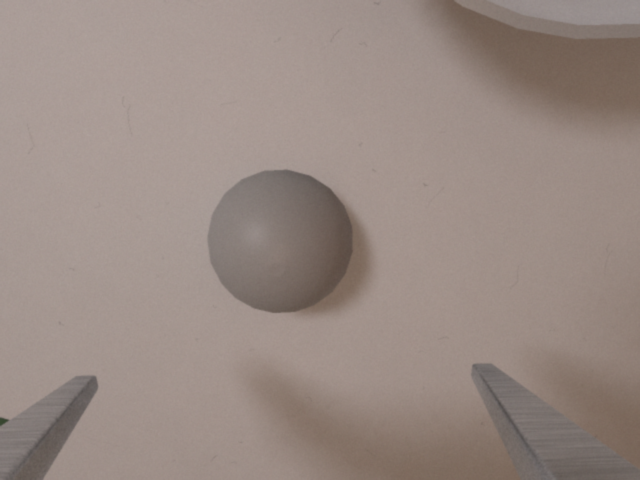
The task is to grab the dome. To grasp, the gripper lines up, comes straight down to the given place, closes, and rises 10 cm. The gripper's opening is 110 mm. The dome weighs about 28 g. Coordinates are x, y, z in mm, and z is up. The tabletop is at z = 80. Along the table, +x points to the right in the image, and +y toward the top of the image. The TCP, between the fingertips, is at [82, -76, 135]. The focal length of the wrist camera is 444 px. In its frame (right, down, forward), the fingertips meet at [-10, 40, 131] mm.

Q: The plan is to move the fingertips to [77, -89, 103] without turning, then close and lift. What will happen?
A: The fingers miss it, and close on air.

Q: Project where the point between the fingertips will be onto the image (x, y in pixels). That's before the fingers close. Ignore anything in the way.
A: [276, 350]
